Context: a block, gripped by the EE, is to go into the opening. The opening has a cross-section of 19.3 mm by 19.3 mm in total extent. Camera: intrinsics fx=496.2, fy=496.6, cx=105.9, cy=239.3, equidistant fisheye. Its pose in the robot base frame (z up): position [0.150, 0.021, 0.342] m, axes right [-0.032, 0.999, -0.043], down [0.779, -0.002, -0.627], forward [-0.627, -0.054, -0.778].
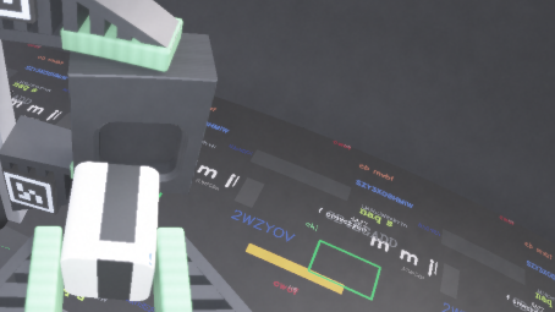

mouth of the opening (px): [139, 154]
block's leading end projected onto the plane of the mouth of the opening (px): [116, 154]
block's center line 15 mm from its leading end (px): [110, 246]
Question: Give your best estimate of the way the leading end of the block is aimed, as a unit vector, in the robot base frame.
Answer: [-0.99, 0.07, 0.15]
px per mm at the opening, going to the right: 4.2
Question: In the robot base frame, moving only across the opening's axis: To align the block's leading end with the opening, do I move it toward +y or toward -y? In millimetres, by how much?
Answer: +y, 5.5 mm
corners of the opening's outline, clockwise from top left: [99, 125], [184, 128], [174, 179], [98, 177]
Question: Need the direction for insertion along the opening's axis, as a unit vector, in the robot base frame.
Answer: [-0.99, -0.01, 0.16]
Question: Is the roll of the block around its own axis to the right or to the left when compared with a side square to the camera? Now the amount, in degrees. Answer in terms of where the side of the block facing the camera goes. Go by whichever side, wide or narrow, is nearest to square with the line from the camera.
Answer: left, 2.5°
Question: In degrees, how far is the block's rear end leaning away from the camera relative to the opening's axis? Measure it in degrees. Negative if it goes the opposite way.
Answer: -0.5
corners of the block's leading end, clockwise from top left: [74, 160], [160, 167], [153, 214], [78, 208]
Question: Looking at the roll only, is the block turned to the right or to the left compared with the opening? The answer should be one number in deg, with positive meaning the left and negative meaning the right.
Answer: 0.8
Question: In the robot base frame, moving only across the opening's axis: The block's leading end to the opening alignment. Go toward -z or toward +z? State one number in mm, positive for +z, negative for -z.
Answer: -0.2
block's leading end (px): [116, 188]
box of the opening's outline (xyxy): [98, 125, 184, 179]
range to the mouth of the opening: 12.0 cm
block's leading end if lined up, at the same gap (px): [140, 189]
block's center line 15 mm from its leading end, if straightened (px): [116, 246]
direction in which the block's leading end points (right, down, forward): [0.09, -0.86, 0.50]
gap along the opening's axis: 10.4 mm
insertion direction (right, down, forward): [0.02, -0.87, 0.50]
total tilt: 4.6°
